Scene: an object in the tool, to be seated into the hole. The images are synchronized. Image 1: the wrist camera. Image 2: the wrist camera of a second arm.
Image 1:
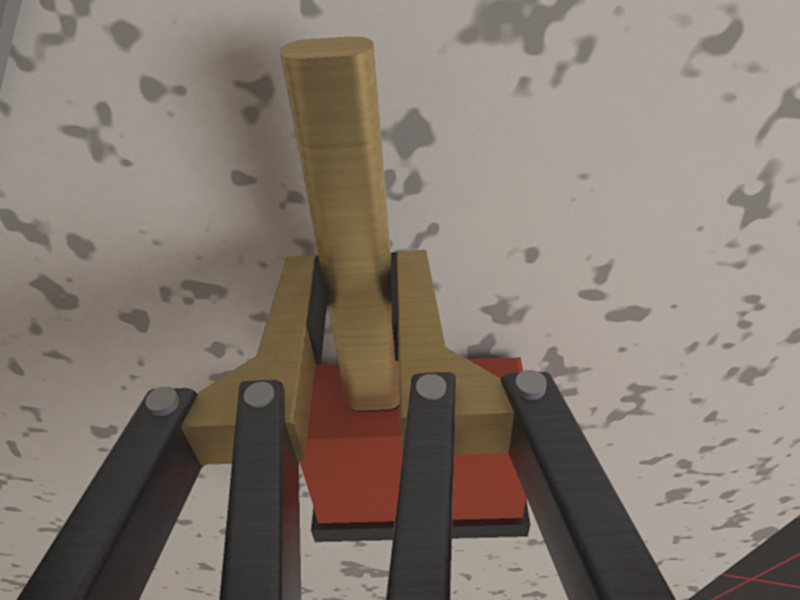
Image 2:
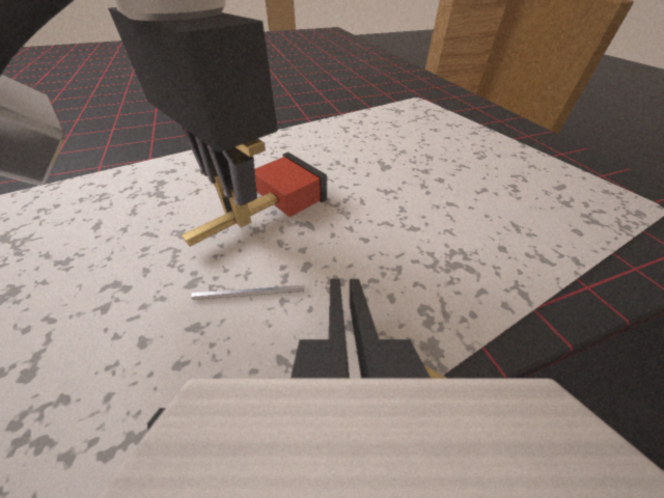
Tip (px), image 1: (373, 397)
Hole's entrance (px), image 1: (374, 398)
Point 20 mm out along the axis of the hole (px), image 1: (367, 345)
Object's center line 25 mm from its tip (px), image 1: (364, 328)
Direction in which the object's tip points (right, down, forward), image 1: [0.05, 0.72, 0.69]
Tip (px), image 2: (273, 197)
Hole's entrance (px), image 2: (275, 197)
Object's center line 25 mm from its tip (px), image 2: (250, 208)
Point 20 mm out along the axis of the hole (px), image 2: (257, 206)
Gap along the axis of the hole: 1.6 mm
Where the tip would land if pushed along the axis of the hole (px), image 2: (275, 197)
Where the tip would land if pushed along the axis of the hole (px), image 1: (374, 401)
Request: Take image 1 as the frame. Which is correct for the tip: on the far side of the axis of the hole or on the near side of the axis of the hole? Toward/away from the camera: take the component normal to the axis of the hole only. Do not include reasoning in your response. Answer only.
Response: Near side
